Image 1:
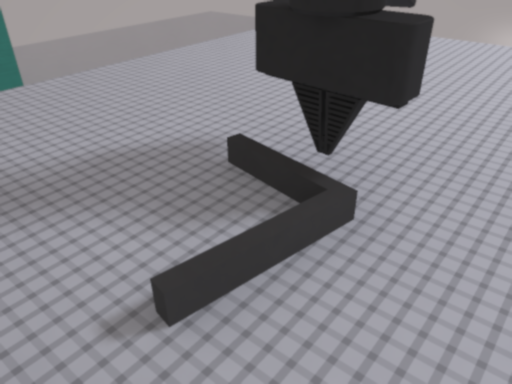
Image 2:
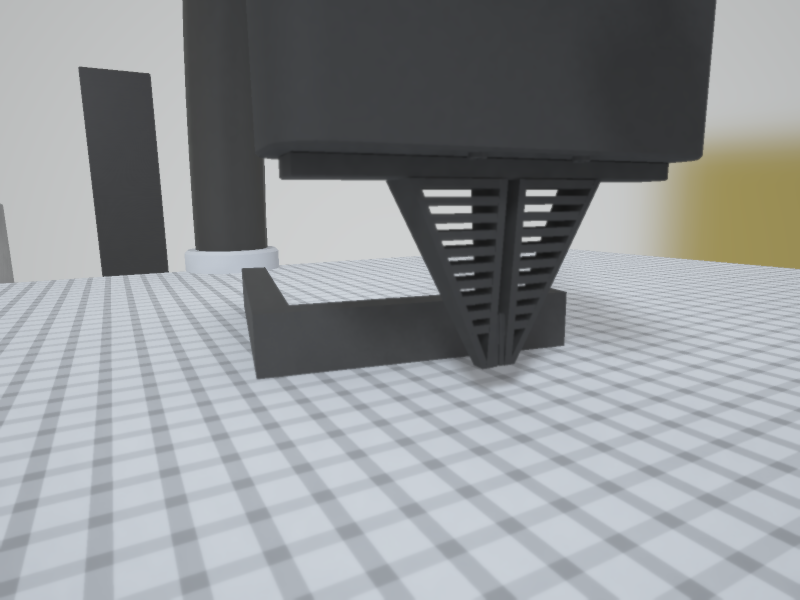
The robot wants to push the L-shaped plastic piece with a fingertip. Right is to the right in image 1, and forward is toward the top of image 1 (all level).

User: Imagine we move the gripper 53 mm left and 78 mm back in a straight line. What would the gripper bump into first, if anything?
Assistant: The L-shaped plastic piece
